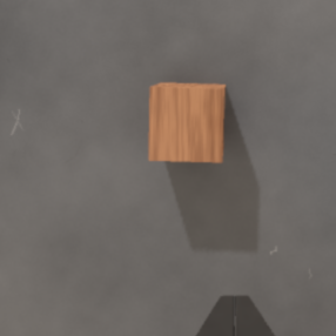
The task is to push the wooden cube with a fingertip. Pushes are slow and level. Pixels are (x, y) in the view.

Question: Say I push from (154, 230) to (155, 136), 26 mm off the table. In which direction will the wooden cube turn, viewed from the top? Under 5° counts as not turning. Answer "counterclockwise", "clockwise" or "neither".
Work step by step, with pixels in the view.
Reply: In the view, it goes mostly up.
The center of mass is at (189, 119).
The push's line passes left of the center of mass.
Pushing up, left of the center of mass, turns it clockwise.
Answer: clockwise
